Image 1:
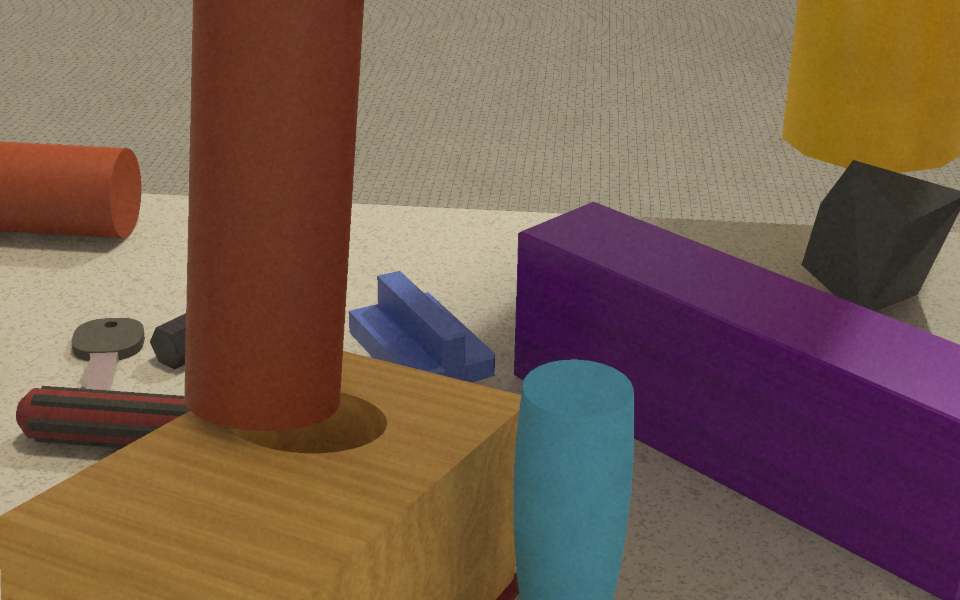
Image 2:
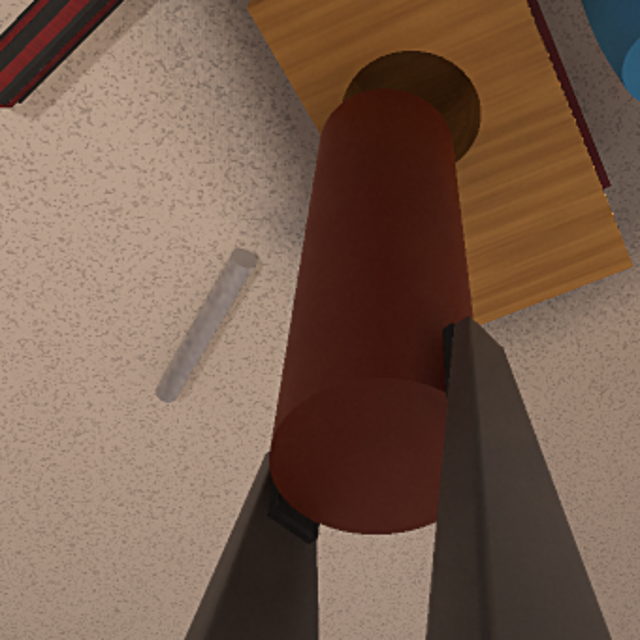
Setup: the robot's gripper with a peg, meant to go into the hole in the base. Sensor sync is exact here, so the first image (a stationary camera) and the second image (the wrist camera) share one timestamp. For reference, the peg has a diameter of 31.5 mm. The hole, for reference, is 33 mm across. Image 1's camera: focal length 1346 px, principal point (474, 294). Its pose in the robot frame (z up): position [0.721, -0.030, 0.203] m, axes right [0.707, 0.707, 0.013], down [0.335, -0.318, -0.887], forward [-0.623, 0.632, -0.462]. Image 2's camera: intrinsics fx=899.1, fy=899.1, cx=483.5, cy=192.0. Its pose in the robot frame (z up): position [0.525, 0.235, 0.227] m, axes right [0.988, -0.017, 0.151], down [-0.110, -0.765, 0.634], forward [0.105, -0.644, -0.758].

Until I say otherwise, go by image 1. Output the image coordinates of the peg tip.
(262, 399)

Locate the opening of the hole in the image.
(307, 418)

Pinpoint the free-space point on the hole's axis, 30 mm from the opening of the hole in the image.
(314, 280)

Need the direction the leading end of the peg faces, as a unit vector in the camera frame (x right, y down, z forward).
[-0.09, 0.95, 0.31]

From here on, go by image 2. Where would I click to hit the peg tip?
(386, 150)

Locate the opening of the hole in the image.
(411, 116)

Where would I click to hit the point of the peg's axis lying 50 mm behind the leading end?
(384, 273)

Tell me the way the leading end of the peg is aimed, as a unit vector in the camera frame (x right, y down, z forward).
[-0.08, -0.50, 0.86]

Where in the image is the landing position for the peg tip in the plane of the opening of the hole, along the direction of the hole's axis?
(386, 143)

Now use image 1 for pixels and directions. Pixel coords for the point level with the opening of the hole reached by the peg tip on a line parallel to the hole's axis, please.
(262, 415)

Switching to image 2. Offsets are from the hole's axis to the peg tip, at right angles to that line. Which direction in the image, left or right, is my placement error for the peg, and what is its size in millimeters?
Left, 6 mm

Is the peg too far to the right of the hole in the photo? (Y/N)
N

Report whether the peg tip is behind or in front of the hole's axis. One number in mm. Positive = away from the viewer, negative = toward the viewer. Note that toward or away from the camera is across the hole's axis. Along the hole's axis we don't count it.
7

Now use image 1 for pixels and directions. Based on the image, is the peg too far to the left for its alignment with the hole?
Yes
